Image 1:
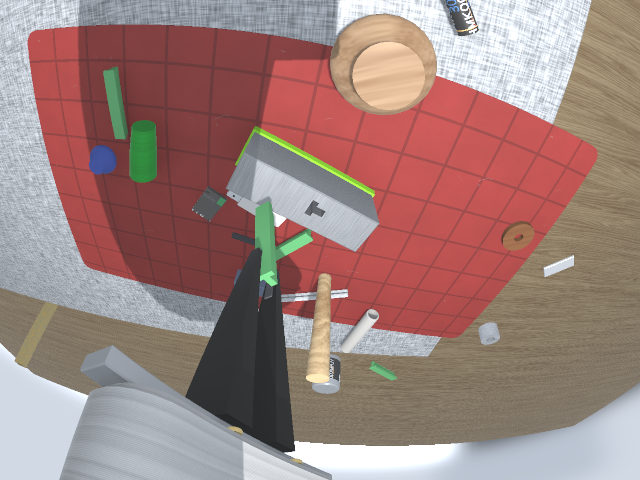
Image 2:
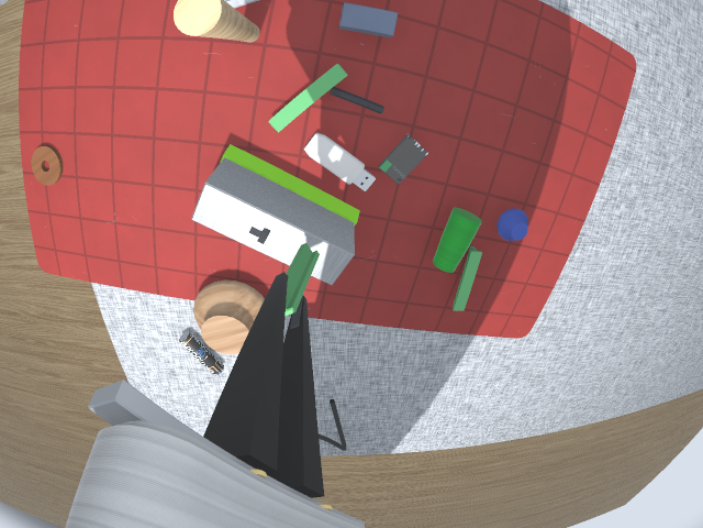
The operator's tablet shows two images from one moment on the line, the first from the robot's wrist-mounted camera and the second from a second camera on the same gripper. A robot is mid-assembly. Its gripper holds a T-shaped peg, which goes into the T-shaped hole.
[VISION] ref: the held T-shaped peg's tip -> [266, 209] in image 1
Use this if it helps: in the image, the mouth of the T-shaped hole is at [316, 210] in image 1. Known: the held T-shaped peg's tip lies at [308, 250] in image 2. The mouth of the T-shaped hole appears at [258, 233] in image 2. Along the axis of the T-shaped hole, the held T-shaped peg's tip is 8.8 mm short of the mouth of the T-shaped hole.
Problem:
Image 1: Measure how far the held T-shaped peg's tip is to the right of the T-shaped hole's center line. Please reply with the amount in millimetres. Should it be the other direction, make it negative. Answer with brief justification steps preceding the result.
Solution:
Tip at [266, 209], T-shaped hole at [316, 210]
Gap along the axis ≈ 8.8 mm
Pushed straight in, it lands at [268, 202]
Its miss has a component of 48.6 px left
Scale that way ≈ 1.54 px/mm
Offset = 48.6 / 1.54 = 31.6 mm
So: -31.6
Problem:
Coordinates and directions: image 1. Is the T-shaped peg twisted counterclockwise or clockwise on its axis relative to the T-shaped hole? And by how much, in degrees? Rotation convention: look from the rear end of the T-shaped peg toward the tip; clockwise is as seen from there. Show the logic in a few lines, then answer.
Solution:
Across its tip, its midline runs from [260, 212] to [272, 206]
Matched to the T-shaped hole, that would run from [263, 214] to [269, 204]
So it's rolled about 30° clockwise
So: Clockwise, 30°
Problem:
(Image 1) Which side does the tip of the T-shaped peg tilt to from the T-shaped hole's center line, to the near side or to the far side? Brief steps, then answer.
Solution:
If it were straight, the T-shaped peg would be seen about 32° from end-on
It's seen about 38° from end-on
Its rear end leans 38 - 32 = 6° to the far side, so its tip points to the near side
So: Near side
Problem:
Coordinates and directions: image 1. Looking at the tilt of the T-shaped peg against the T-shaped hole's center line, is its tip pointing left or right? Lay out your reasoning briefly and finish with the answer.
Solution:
Tip at [266, 209]
50 mm back along its center line: [268, 268]
If it were straight, that would be at [254, 260]
The difference has a component of 14.0 px right
At about 1.93 px/mm, that's 14.0 / 1.93 = 7.3 mm
Its rear end leans asin(7.3 / 50) = 8° that way, so its tip points left
So: Left
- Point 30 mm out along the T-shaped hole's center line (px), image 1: [315, 237]
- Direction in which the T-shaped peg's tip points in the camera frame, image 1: [-0.13, -0.69, 0.72]
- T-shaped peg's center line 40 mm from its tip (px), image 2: [290, 287]
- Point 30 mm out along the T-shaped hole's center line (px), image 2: [248, 262]
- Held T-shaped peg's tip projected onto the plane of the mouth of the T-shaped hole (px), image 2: [309, 242]
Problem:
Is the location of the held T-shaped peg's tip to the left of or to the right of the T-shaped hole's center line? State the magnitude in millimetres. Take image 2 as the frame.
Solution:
Right, 31.5 mm
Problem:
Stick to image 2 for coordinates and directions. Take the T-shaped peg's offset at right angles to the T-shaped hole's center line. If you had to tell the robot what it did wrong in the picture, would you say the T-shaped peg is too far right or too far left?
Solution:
I'd say it's too far right.
